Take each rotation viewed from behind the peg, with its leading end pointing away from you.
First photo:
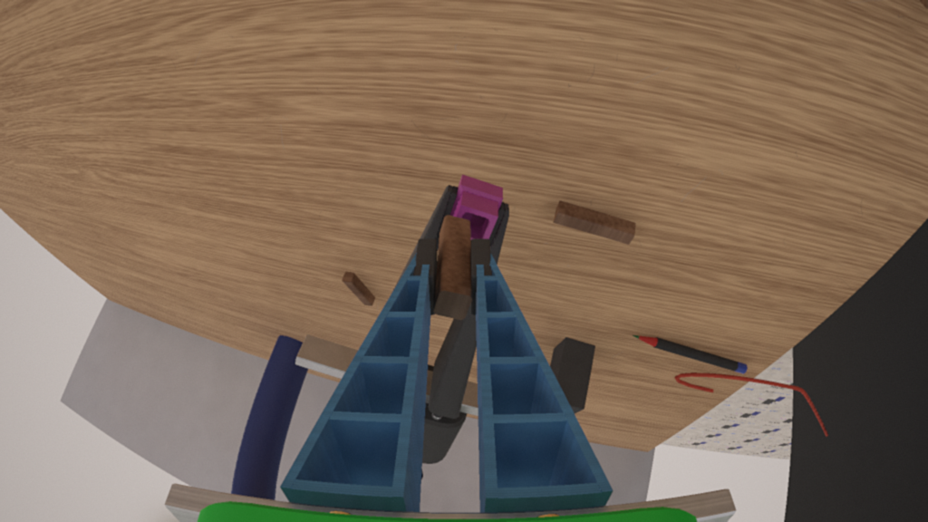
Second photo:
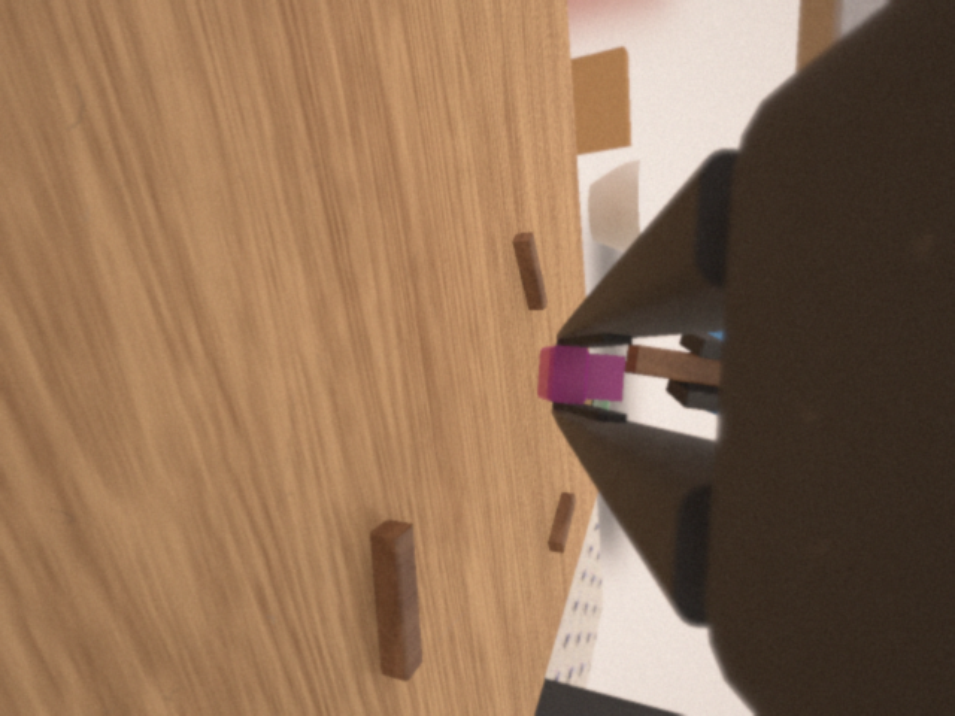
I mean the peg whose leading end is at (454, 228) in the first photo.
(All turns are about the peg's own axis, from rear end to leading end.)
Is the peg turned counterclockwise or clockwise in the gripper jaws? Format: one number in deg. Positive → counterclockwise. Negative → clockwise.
-15.9

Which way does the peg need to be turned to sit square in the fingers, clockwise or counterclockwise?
counterclockwise

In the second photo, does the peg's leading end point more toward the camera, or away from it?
toward
